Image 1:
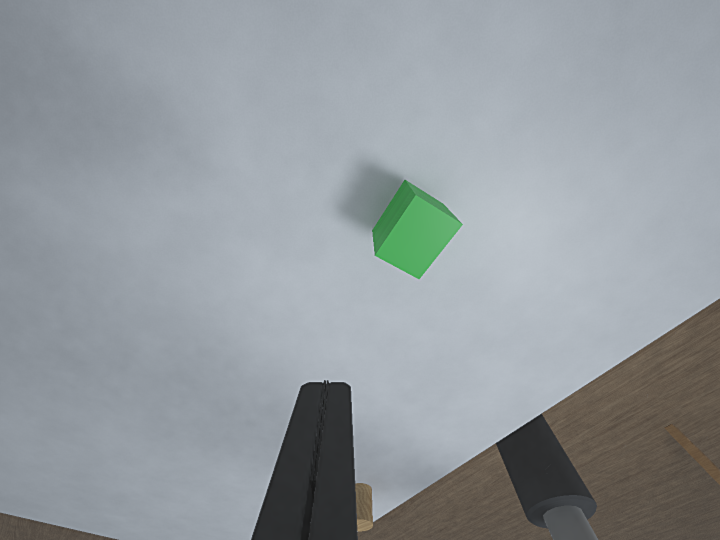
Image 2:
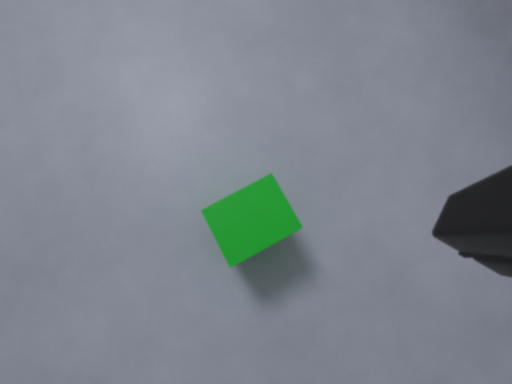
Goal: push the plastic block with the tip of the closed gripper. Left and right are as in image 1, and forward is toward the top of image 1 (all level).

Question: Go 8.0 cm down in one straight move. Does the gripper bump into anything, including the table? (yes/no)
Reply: no
